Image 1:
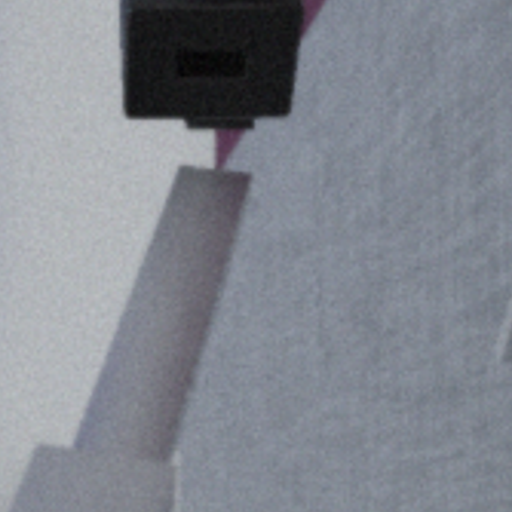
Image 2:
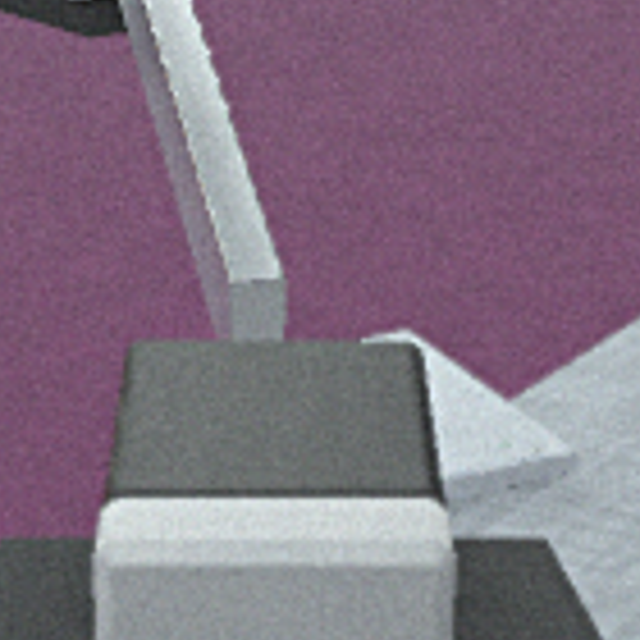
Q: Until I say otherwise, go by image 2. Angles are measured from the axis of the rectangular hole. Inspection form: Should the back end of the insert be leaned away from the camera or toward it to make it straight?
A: The back end should be leaned 14° away from the camera.
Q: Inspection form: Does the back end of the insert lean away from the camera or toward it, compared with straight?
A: The back end leans 14° toward the camera.
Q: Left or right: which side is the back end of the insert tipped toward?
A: Left
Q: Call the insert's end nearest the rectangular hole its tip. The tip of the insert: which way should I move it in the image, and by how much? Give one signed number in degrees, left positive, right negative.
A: 11°
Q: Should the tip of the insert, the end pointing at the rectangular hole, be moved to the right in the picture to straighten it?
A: No
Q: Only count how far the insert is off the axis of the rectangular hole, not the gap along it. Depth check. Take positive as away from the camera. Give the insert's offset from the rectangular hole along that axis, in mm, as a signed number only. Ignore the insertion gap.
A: -1
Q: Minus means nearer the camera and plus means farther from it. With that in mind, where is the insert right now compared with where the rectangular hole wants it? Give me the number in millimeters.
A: -1 mm
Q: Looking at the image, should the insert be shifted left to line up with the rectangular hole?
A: No
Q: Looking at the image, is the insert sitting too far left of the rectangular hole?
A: Yes
